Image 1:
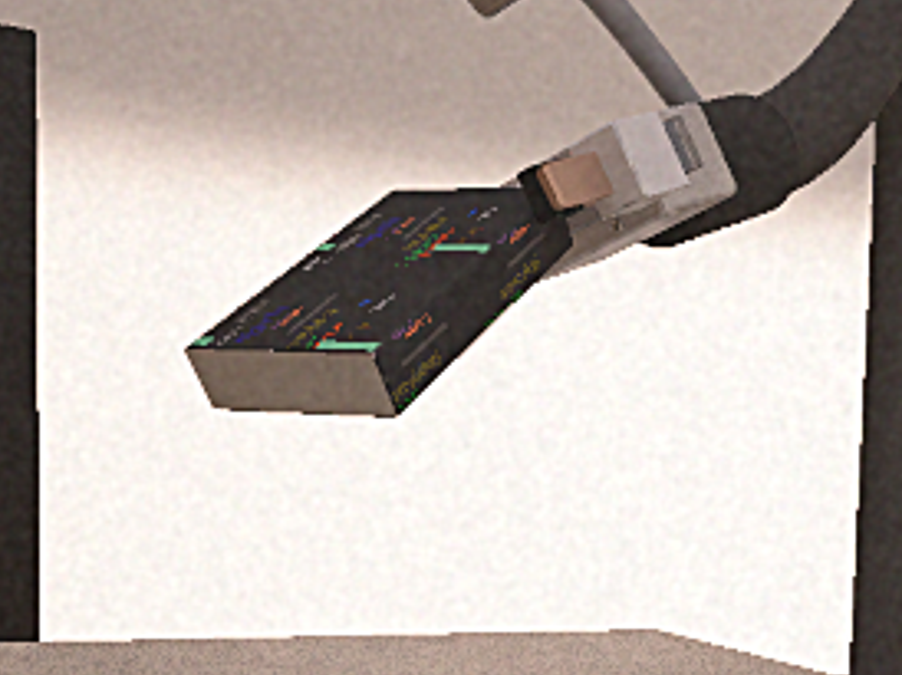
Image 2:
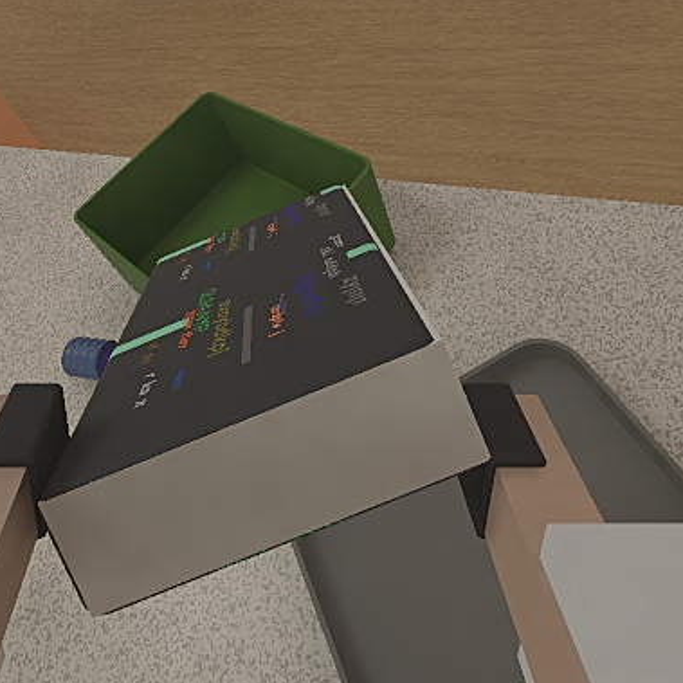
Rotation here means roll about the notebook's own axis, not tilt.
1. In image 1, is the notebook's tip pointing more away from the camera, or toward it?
toward
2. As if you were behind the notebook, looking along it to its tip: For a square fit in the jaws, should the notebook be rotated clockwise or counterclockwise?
clockwise
